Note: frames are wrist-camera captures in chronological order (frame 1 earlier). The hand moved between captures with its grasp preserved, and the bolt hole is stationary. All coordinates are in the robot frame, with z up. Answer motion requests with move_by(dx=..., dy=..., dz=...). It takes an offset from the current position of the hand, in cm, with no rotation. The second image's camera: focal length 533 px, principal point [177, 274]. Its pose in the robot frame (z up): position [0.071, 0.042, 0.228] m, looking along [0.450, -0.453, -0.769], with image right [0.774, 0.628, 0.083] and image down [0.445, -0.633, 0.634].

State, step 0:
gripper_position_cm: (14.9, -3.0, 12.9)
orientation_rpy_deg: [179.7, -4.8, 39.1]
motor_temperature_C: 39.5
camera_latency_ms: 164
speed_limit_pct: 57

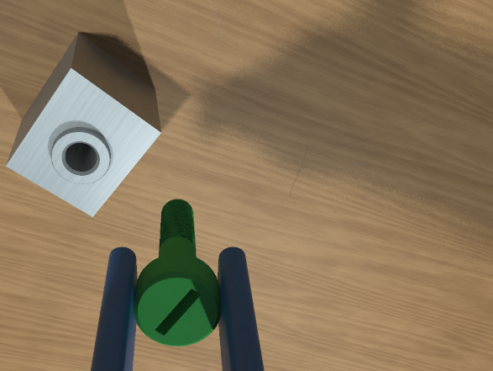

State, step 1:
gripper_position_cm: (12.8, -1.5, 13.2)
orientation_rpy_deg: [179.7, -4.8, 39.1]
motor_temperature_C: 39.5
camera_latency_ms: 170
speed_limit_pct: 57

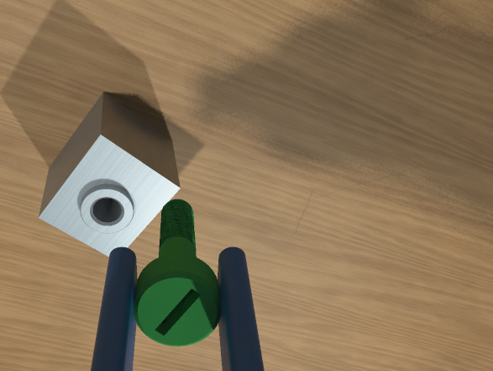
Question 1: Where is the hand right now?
(12.8, -1.5, 13.2)
